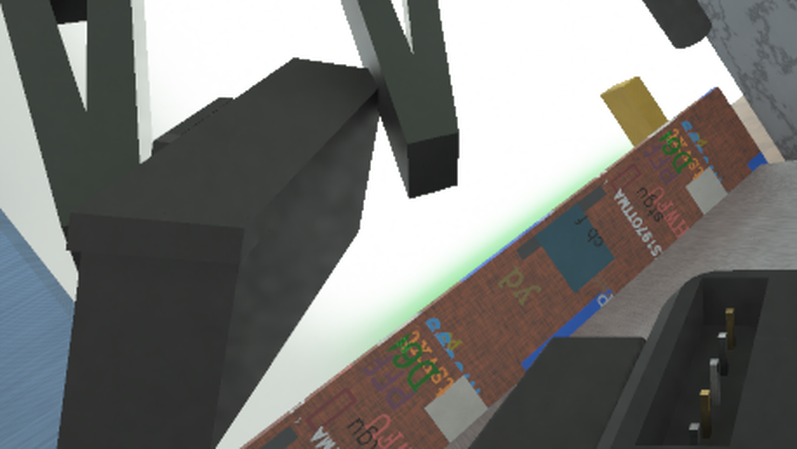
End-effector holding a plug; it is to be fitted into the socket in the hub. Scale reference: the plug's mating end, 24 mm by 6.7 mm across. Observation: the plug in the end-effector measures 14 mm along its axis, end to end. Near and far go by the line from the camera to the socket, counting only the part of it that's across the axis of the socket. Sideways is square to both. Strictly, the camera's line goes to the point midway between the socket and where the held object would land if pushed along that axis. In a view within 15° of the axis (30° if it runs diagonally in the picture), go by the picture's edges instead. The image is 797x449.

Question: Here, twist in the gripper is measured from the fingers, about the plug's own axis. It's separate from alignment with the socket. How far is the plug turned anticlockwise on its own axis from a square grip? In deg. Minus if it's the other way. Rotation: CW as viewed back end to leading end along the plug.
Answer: -26

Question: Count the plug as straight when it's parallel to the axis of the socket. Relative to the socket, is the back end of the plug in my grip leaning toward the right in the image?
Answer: Yes

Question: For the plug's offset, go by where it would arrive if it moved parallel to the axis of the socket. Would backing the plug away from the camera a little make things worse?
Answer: No

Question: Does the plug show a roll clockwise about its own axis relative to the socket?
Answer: No
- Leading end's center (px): (243, 321)
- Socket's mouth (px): (713, 347)
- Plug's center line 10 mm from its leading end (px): (265, 184)
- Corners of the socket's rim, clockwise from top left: (701, 277), (769, 277), (729, 446), (634, 445)
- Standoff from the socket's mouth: 14.7 mm
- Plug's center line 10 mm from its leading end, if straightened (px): (223, 180)
